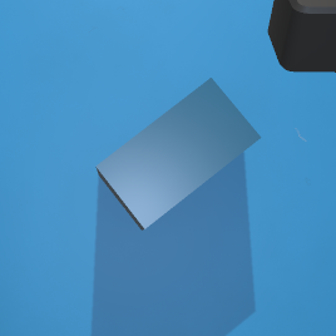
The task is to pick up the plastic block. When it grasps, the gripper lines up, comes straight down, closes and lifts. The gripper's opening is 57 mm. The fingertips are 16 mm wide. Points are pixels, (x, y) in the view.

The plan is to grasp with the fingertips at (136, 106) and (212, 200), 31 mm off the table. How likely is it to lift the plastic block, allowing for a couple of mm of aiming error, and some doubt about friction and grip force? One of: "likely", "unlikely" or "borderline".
likely
